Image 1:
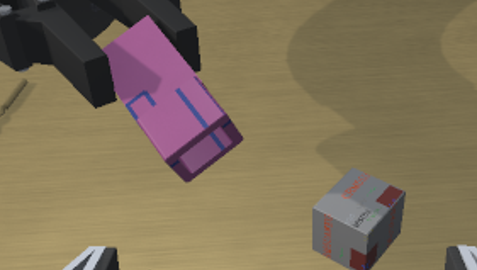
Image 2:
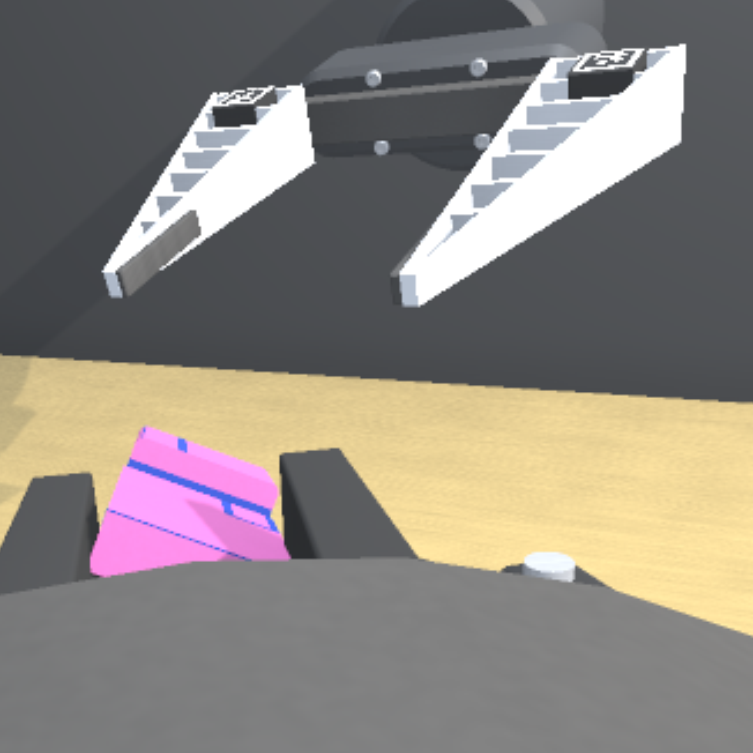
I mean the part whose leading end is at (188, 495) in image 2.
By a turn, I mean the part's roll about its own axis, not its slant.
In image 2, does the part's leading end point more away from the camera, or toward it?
Away
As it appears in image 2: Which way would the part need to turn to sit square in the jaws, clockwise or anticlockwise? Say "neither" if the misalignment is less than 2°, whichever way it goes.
Anticlockwise
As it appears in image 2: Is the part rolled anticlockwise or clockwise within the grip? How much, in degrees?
25.5° clockwise
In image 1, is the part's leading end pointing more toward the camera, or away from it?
Toward
